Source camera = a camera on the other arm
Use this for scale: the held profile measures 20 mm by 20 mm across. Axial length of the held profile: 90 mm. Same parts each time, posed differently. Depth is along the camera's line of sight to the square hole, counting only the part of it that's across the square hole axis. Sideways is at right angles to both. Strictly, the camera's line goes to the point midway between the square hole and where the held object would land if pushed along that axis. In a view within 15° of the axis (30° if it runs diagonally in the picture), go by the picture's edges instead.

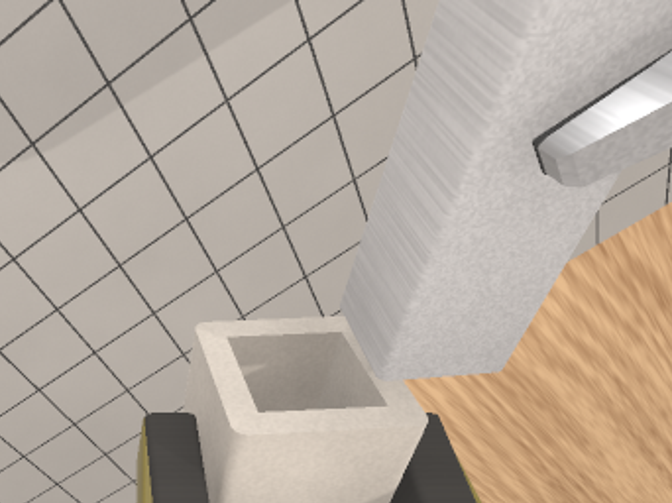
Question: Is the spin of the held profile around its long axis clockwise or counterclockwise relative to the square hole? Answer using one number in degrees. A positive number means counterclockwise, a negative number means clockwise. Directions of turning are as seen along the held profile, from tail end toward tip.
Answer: 0
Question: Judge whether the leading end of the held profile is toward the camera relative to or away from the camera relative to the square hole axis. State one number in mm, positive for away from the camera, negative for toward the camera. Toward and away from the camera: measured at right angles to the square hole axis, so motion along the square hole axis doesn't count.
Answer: 10
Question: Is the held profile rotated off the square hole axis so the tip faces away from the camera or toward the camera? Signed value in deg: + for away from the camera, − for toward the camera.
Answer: 6
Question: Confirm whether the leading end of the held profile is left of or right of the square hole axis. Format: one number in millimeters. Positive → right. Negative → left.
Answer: 15
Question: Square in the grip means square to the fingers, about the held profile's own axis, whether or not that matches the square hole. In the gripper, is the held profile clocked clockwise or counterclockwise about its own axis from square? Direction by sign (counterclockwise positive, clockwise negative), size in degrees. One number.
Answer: 0
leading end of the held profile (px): [417, 335]

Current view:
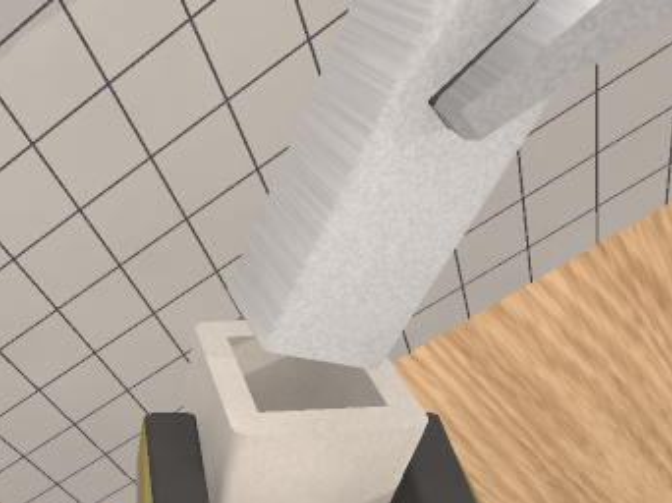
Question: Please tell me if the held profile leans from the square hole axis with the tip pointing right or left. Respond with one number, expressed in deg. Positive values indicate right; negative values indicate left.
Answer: -12
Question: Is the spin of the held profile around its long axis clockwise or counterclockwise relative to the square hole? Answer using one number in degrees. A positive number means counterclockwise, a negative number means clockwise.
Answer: 2
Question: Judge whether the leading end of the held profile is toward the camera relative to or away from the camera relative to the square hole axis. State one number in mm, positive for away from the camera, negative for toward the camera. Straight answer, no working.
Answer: -1
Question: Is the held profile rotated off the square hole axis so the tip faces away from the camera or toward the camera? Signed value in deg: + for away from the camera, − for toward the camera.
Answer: -9
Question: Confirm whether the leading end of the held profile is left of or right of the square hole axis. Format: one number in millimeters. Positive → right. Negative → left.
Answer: -2
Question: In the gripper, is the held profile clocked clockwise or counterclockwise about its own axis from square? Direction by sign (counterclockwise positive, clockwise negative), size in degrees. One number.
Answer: 1
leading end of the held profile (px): [299, 326]

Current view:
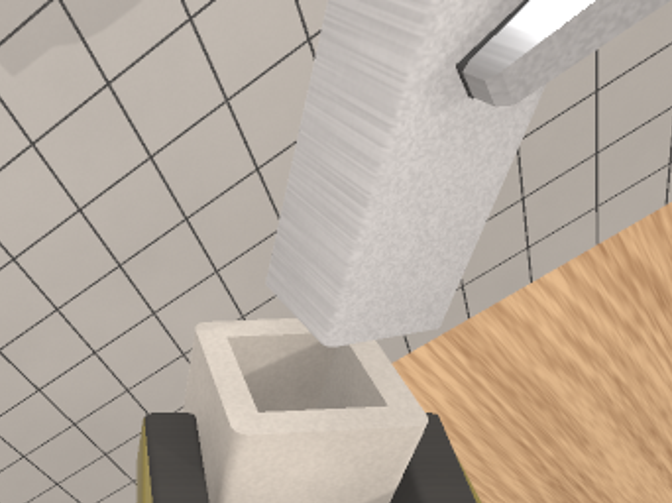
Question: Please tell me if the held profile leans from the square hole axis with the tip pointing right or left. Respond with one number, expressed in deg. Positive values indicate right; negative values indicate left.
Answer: 0
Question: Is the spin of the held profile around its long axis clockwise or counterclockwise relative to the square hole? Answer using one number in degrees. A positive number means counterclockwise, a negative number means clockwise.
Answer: 11
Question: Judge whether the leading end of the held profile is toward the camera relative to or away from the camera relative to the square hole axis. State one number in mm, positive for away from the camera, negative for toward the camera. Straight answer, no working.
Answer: 4
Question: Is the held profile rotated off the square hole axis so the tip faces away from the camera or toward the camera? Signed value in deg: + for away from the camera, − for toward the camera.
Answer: 0
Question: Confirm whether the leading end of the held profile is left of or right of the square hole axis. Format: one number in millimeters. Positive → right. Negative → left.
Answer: 4
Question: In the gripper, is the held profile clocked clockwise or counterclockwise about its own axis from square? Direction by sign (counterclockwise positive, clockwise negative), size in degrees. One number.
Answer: 0
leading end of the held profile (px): [349, 303]

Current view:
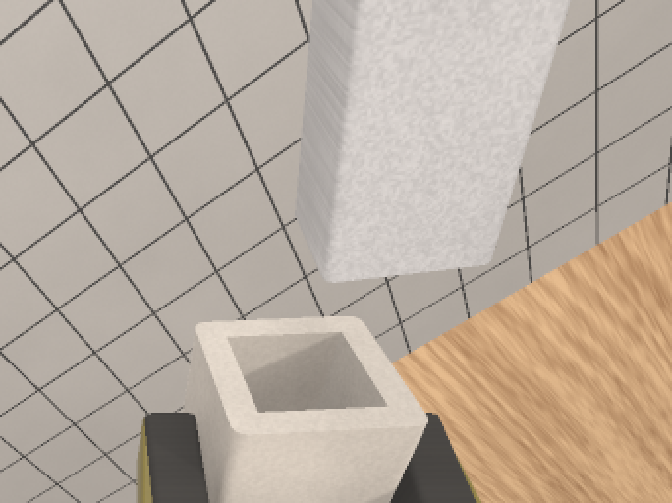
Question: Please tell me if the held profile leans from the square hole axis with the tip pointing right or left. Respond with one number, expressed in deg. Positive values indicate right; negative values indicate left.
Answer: 7
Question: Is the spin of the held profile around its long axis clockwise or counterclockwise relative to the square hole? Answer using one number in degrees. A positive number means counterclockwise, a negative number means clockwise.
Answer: -6
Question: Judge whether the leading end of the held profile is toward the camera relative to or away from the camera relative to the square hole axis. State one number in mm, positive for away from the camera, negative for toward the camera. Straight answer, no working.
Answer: -5
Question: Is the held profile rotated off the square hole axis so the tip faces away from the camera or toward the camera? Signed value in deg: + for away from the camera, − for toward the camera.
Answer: 4
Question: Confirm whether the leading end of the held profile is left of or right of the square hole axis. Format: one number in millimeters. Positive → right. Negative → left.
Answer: 5
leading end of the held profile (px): [385, 234]
